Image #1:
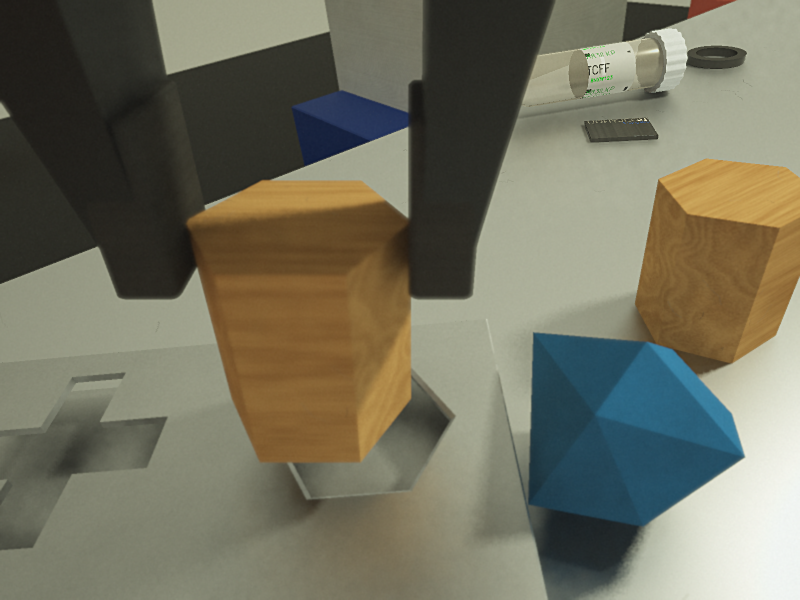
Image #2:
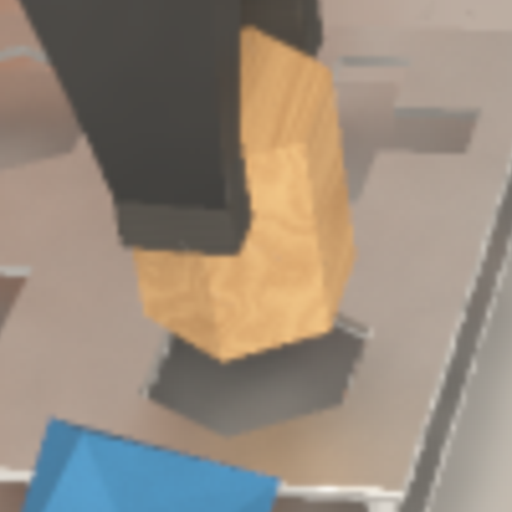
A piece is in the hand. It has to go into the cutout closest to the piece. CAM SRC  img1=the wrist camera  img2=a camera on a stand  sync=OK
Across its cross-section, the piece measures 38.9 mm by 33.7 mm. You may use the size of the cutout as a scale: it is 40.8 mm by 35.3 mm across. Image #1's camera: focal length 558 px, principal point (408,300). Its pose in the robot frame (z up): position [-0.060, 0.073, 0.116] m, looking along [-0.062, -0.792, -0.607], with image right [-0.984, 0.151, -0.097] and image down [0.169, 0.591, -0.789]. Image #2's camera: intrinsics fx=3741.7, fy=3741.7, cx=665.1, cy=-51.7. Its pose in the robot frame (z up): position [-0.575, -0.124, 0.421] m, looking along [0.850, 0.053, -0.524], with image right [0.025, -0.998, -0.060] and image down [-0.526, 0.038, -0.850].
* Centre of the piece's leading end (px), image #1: (321,398)
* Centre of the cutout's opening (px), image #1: (362,423)
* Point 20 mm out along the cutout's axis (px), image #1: (348,361)
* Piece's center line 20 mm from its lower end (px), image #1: (311,326)
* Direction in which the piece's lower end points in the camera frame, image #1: [0.00, 0.81, 0.59]
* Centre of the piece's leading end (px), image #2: (250,285)
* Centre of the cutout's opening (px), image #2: (255,360)
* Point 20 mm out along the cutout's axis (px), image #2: (242,269)
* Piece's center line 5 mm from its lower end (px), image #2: (247,264)
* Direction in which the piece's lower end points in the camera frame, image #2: [0.05, 0.79, 0.61]
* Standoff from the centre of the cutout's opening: 11.0 mm
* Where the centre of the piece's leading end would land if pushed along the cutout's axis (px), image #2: (258,334)
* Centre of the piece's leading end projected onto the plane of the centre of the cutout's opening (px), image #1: (330,431)
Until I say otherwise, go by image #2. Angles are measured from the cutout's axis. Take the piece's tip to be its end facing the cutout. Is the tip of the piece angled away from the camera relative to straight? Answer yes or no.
yes
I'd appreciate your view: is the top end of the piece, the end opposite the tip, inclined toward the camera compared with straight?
Yes
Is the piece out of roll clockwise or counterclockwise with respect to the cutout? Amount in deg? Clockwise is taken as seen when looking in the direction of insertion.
Clockwise, 1.3°
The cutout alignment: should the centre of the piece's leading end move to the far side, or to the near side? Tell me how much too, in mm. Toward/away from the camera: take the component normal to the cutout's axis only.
Near side, 7.5 mm
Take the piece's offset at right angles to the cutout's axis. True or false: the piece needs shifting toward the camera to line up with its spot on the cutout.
True
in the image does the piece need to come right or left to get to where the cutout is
left
